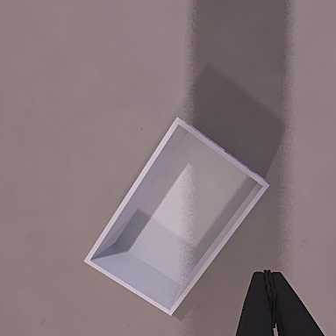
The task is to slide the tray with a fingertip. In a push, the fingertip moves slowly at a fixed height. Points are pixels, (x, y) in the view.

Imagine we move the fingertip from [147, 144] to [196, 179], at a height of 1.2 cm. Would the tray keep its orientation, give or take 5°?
No.
